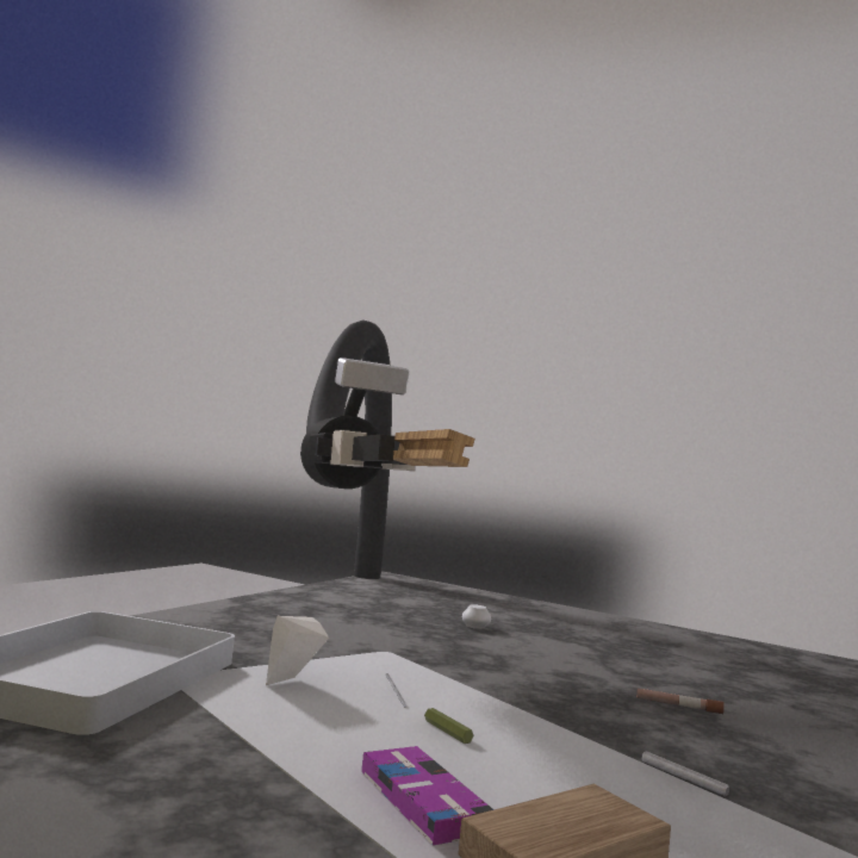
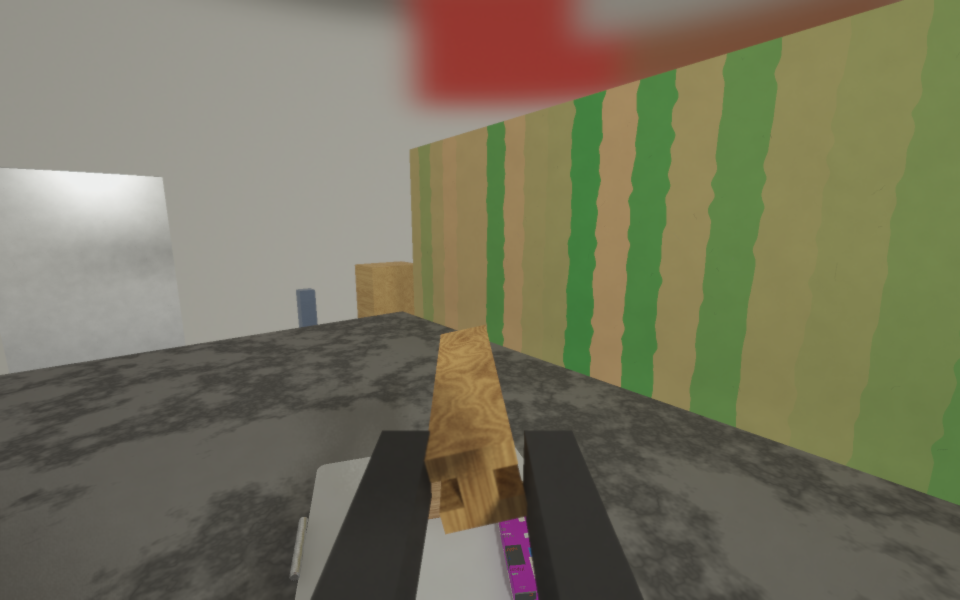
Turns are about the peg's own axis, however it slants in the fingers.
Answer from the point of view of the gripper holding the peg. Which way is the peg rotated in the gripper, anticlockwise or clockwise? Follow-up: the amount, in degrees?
anticlockwise, 12°

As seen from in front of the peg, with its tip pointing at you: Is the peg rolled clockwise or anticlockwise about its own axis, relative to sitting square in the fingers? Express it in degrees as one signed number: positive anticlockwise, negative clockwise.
-12

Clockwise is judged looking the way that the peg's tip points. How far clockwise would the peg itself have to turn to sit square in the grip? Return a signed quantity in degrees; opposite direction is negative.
12

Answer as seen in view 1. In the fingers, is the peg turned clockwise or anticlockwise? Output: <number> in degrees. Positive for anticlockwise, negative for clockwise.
-12
